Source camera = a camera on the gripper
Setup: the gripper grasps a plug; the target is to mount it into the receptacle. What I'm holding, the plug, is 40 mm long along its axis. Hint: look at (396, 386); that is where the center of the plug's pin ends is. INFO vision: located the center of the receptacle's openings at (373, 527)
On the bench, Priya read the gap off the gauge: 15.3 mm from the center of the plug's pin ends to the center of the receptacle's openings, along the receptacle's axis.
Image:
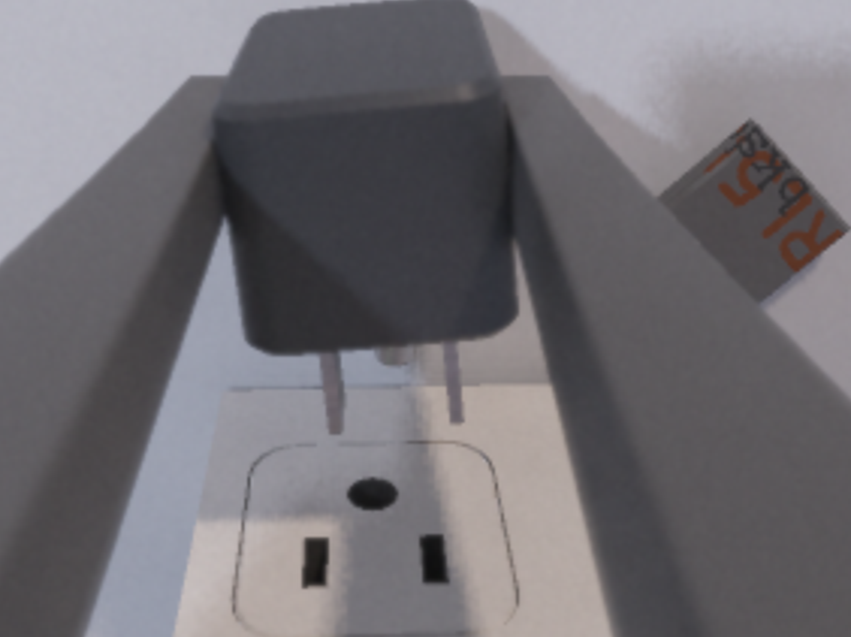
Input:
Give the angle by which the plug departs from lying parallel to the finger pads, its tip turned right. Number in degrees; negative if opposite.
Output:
6
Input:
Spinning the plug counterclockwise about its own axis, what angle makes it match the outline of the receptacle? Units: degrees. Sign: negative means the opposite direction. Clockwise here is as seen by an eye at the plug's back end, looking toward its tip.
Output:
2
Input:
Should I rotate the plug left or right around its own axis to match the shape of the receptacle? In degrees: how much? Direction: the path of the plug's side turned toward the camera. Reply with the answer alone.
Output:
2° right
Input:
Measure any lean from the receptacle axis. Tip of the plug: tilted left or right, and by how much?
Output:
Right by 6°
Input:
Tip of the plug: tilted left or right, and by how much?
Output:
Right by 6°
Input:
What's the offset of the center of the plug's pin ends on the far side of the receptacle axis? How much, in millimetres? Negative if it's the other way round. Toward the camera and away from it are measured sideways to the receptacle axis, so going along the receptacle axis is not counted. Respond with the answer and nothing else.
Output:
4.0
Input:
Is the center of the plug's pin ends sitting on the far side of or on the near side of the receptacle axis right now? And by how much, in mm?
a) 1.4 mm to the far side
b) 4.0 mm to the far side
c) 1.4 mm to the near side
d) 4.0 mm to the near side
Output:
b
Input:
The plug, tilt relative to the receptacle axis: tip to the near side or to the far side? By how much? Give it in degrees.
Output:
0°
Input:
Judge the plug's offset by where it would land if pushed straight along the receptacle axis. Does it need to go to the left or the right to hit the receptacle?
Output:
left
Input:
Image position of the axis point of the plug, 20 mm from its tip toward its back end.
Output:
(378, 222)
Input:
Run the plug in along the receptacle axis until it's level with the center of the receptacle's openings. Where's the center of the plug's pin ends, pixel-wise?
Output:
(396, 504)
